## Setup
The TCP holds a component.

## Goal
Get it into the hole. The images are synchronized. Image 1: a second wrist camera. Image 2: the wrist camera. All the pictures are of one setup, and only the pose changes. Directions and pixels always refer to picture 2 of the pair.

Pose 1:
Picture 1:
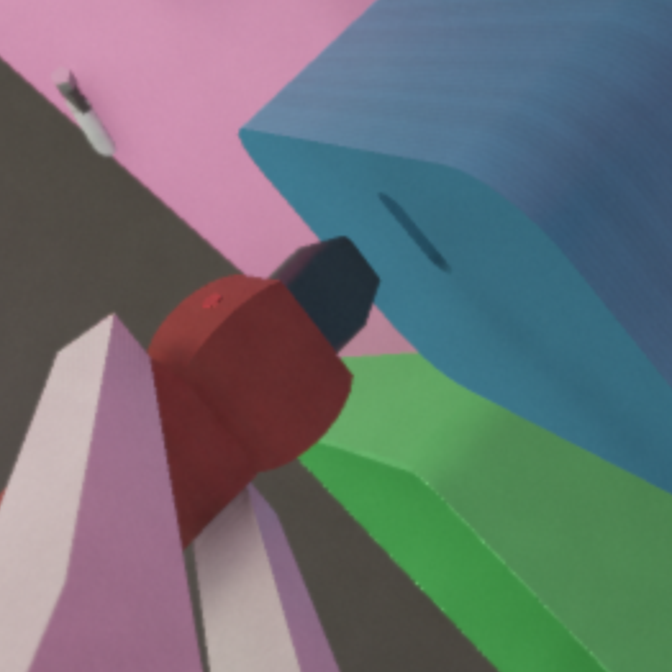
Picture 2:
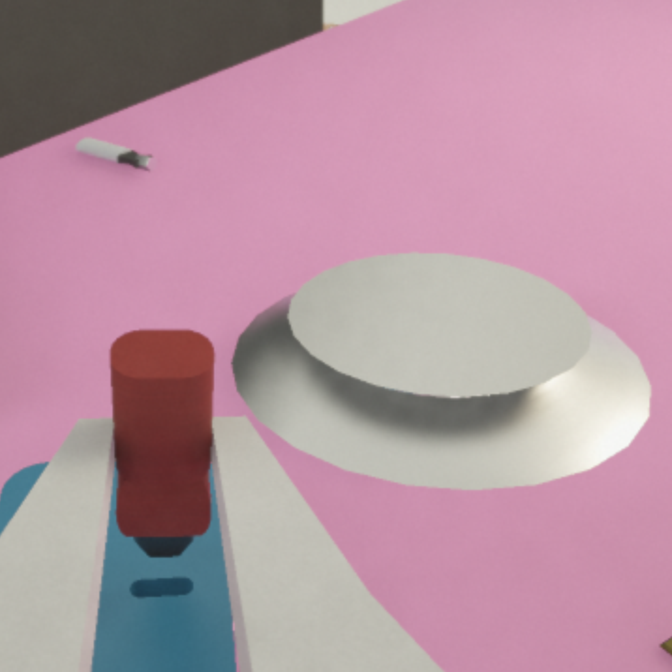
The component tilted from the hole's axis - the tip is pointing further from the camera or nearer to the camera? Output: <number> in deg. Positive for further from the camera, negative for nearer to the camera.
9
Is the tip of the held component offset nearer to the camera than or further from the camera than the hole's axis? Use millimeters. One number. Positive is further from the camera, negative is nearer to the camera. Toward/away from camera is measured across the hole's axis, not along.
3.2
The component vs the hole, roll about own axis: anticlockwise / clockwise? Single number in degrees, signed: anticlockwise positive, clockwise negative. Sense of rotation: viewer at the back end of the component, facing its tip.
0
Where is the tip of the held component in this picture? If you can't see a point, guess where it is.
x=164, y=551
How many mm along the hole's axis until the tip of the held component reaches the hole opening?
5.5 mm

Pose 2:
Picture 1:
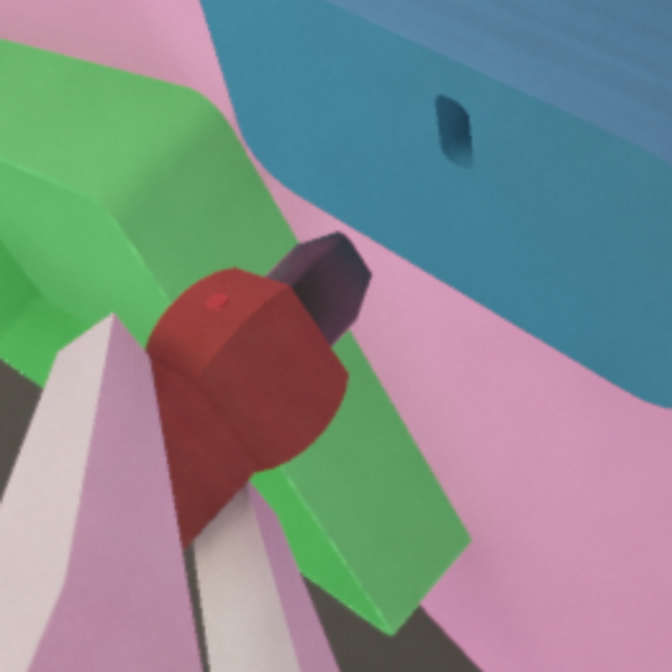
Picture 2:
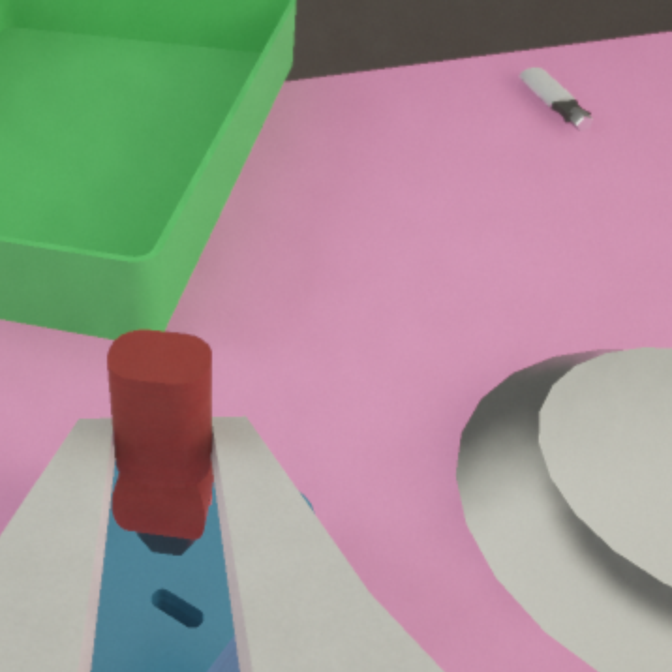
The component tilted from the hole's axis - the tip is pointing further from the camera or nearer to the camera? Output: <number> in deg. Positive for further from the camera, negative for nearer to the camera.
0
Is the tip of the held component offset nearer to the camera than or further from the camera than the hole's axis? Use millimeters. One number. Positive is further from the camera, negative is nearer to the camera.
0.5
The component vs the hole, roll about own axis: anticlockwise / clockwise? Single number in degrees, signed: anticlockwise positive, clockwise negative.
26
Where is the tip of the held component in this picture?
x=167, y=549
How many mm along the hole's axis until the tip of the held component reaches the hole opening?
18.2 mm

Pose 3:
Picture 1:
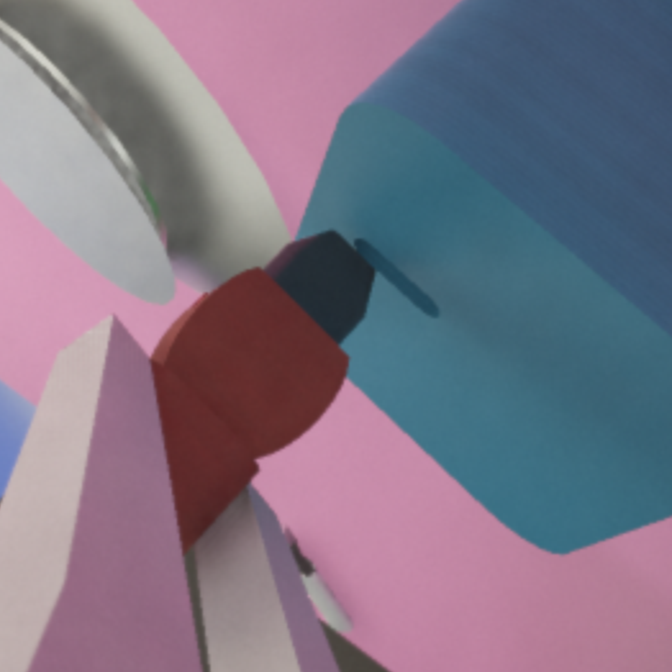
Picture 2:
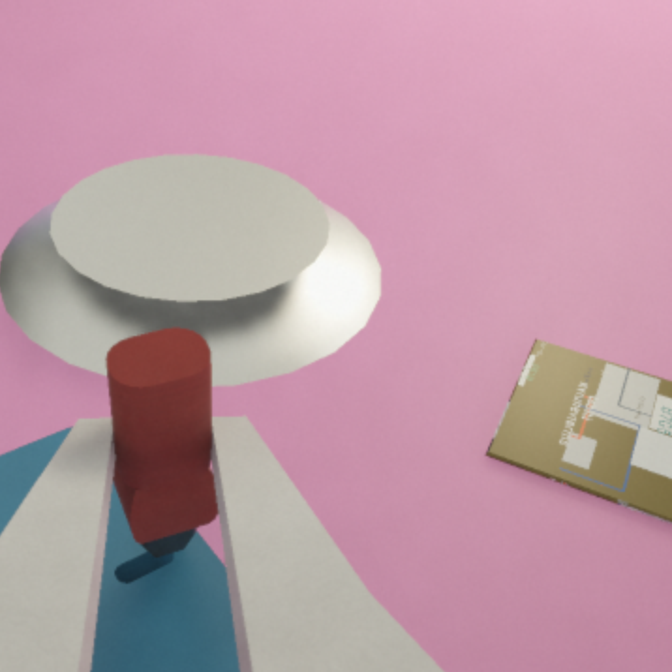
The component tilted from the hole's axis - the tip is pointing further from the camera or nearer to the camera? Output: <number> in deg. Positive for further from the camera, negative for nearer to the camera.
2
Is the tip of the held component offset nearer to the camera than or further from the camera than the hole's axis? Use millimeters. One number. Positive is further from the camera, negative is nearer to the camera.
2.4
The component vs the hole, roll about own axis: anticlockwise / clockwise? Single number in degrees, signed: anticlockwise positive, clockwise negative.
-13
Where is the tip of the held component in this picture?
x=168, y=548
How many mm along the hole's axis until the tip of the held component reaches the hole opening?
1.2 mm

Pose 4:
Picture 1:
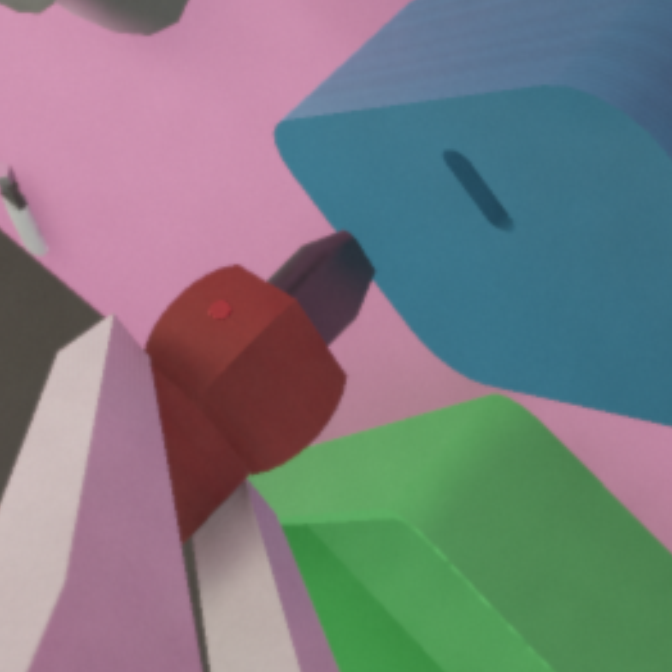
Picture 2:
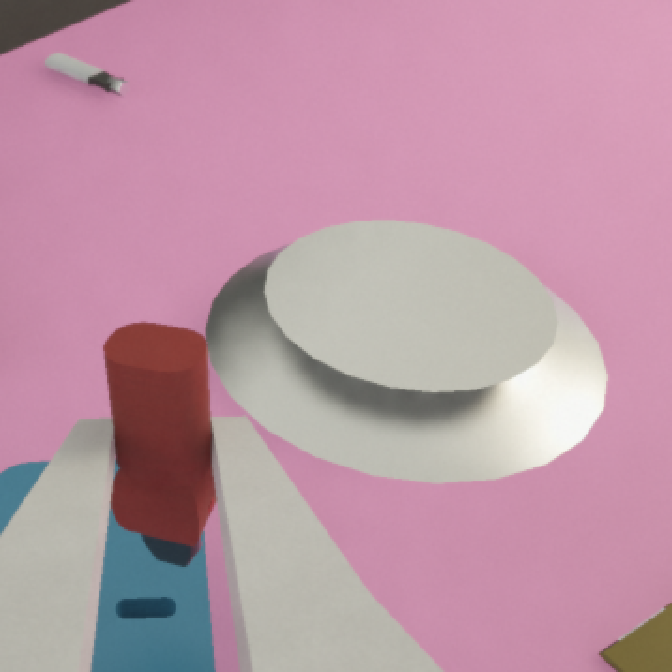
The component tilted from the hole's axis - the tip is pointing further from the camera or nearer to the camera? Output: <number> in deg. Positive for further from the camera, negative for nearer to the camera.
-4
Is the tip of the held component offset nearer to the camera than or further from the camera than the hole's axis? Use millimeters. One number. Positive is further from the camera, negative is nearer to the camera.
-1.0
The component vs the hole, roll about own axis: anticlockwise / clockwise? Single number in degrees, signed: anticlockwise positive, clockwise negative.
-23
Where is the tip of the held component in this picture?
x=172, y=558
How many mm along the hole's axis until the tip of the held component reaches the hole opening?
15.9 mm

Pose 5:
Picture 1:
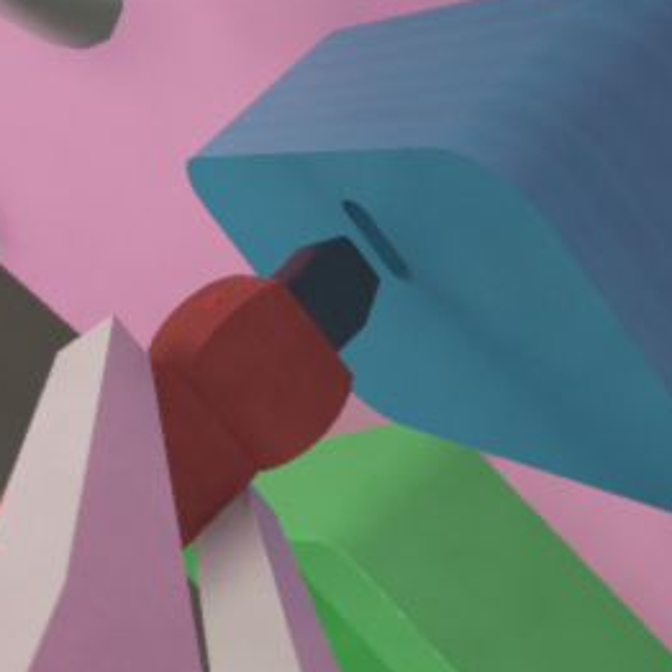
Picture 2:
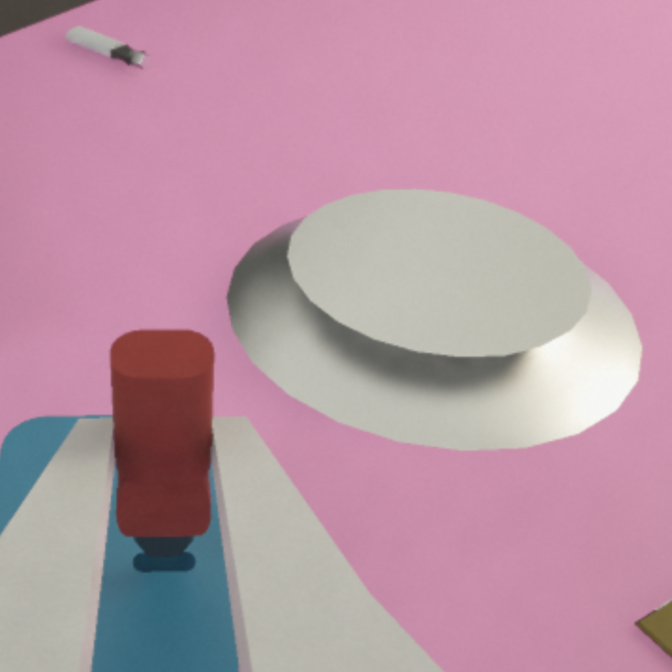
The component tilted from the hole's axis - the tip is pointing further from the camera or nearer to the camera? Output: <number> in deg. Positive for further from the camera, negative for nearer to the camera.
0
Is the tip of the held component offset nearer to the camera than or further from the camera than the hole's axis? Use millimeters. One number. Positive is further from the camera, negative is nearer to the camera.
0.0
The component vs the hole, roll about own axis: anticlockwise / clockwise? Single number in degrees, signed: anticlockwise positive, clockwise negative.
0
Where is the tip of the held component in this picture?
x=164, y=551
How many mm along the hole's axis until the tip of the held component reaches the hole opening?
2.8 mm

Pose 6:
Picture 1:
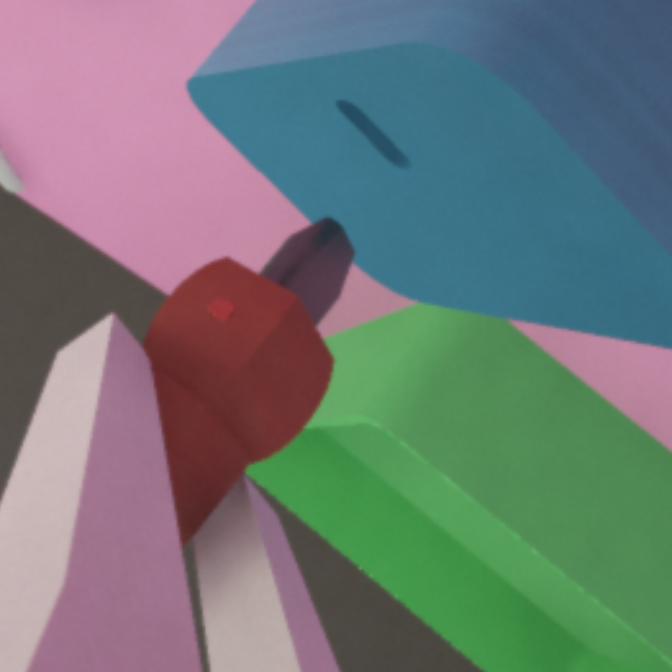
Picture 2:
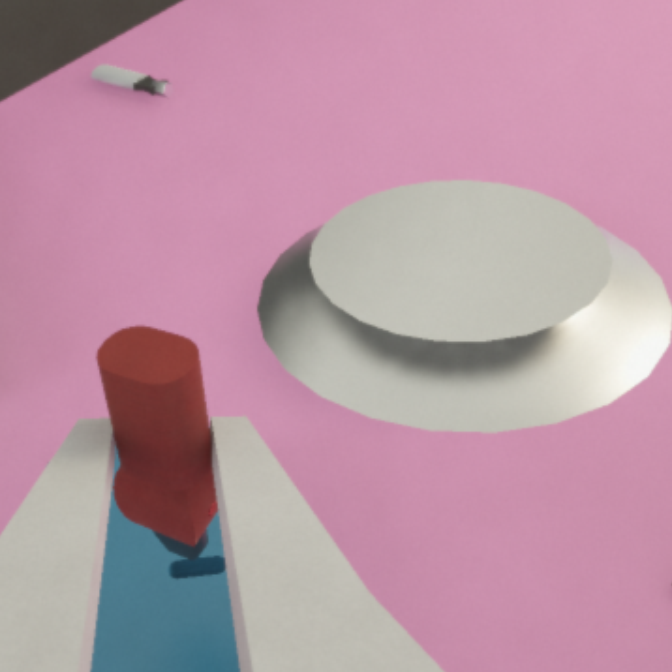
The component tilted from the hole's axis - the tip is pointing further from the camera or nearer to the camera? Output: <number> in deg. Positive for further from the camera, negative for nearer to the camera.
1
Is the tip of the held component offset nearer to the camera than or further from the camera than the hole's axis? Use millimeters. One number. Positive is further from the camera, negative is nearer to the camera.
-6.6
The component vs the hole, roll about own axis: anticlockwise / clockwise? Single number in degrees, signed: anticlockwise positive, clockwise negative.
-32
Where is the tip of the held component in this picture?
x=182, y=551
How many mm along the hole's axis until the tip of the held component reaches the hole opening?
13.5 mm
